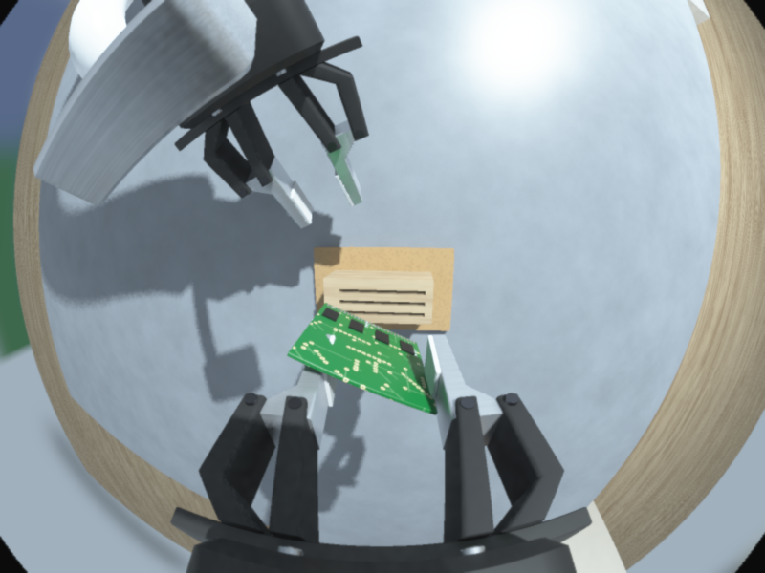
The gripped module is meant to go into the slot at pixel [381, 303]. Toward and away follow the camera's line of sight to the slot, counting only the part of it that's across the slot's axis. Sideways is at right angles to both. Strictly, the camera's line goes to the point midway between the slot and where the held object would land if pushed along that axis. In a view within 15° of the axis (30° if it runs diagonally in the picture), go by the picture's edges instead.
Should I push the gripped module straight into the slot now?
Not yet. Tilt the gripped module's back end 5 deg left and 4 deg away from the camera, pivoting on its leading end. Twist it 25 deg counterclockwise, as seen from its back end. Shift the gripped module 1.2 mm right and 3.4 mm toward the camera. Then slide it straight in.

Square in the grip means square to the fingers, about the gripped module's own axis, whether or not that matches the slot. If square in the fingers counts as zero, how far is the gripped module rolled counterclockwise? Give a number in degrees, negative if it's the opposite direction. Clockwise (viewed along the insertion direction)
-25
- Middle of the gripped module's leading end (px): [371, 324]
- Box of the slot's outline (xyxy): [339, 299, 425, 306]
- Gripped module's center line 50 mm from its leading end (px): [366, 365]
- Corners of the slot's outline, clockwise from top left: [339, 299], [425, 302], [424, 306], [339, 303]
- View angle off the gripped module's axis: 19 deg
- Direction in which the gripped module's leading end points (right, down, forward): [0.00, -0.18, 0.98]
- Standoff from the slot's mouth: 32.0 mm
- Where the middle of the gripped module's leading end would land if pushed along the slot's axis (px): [378, 307]
